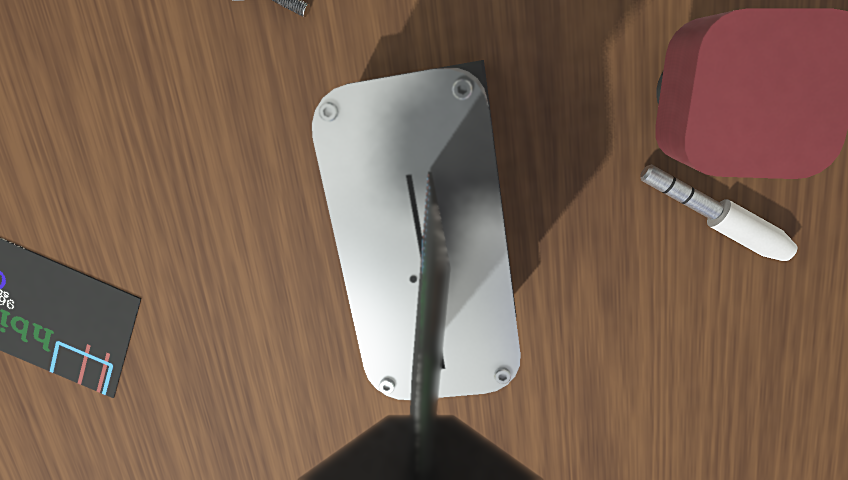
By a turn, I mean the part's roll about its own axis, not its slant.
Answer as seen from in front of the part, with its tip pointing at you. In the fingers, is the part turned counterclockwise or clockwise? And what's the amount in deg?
4.4 deg counterclockwise
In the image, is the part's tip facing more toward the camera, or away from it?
Away
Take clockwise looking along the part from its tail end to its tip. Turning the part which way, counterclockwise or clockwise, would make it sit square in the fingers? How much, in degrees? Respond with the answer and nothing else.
4.4 deg counterclockwise
